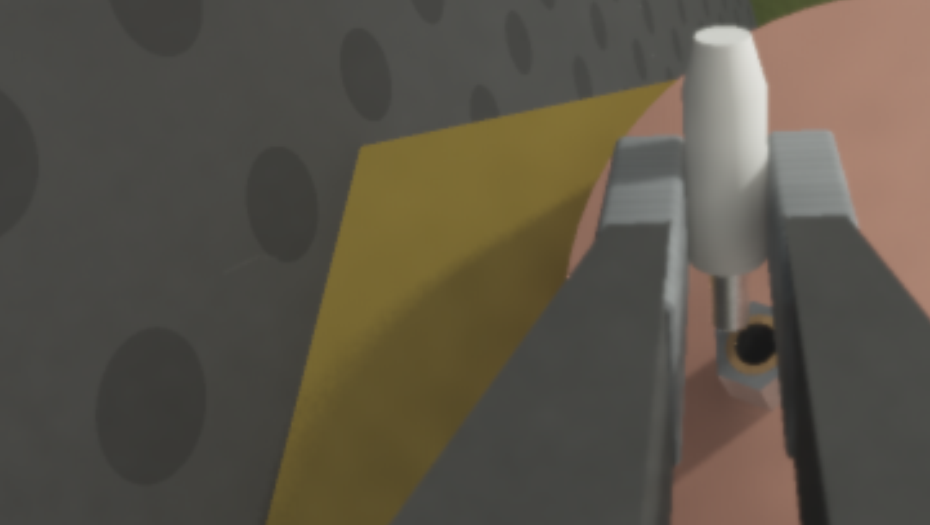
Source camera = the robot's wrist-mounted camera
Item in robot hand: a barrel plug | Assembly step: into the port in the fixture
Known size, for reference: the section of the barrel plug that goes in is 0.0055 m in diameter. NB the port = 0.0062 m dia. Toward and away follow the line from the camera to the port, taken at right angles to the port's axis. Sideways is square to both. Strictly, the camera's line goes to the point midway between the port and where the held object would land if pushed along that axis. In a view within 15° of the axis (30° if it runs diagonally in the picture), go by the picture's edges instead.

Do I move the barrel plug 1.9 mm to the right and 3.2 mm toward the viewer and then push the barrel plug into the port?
No. Swing the barrel plug's tail end 22° to the left and 22° toward the viewer, pivoting on its leading end. Then make that move, and guide it straight in.
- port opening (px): (756, 344)
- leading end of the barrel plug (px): (730, 324)
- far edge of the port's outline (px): (746, 326)
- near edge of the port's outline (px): (766, 362)
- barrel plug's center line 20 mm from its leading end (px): (726, 194)
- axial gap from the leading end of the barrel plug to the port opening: 2.7 mm
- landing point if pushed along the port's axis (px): (734, 332)
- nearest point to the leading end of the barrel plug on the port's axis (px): (752, 335)
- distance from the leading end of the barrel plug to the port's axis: 3.7 mm
